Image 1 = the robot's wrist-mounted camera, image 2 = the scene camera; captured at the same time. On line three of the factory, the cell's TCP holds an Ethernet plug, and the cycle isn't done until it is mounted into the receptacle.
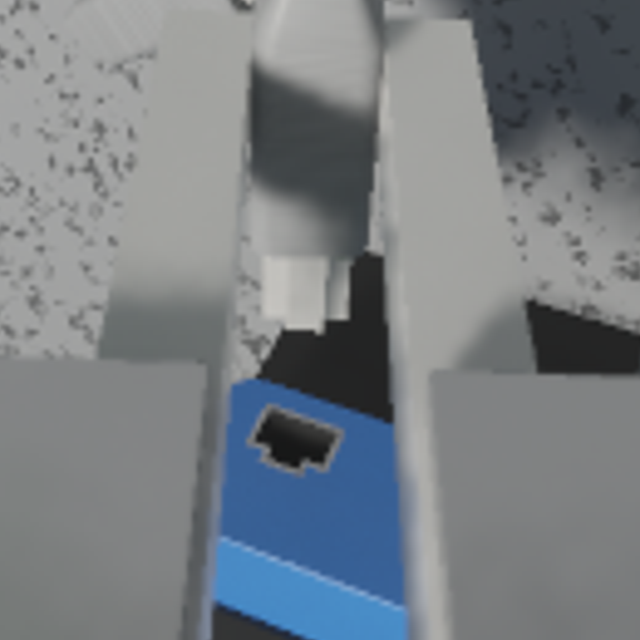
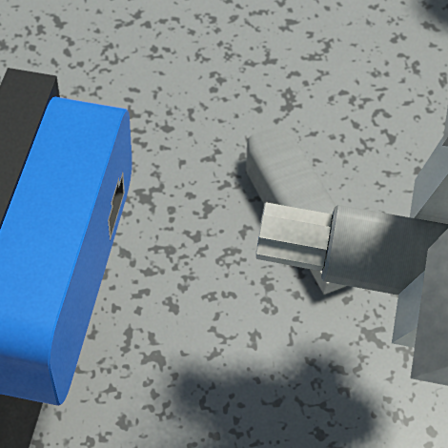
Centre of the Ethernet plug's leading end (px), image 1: (304, 302)
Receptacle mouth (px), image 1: (295, 437)
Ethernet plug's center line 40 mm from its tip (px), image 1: (316, 69)
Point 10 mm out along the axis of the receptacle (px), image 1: (297, 395)
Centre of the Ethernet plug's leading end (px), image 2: (260, 230)
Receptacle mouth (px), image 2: (116, 205)
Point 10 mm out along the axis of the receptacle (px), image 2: (159, 213)
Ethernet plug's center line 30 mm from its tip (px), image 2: (396, 255)
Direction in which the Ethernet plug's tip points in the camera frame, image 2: [-0.98, -0.17, 0.11]
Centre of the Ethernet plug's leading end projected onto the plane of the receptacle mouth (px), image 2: (114, 204)
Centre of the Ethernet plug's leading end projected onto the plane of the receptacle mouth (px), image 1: (297, 453)

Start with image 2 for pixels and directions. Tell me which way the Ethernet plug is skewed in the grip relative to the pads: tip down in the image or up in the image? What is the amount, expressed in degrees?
0°

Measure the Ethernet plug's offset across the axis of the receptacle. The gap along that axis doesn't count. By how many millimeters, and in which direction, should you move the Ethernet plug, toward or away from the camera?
3.1 mm away from the camera

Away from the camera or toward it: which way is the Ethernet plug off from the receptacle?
toward

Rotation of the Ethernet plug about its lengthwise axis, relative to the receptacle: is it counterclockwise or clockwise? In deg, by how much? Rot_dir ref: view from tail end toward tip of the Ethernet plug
Counterclockwise, 21°

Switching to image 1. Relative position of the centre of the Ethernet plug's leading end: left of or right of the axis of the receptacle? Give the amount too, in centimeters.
Right, 0.04 cm
